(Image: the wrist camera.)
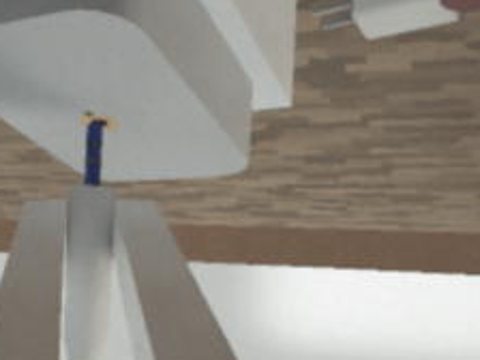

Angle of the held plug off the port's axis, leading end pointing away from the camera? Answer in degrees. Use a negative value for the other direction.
-10.2
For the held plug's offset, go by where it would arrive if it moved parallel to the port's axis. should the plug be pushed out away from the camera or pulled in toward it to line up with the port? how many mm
pushed out away from the camera, 6.9 mm
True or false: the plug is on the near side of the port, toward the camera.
True
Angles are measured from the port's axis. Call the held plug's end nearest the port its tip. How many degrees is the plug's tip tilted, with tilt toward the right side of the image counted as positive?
-4.7°
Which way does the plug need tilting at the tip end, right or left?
Right
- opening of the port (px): [99, 122]
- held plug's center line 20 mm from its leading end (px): [90, 217]
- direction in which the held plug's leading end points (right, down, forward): [0.05, -0.99, 0.10]
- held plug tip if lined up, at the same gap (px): [97, 136]
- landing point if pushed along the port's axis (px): [96, 109]
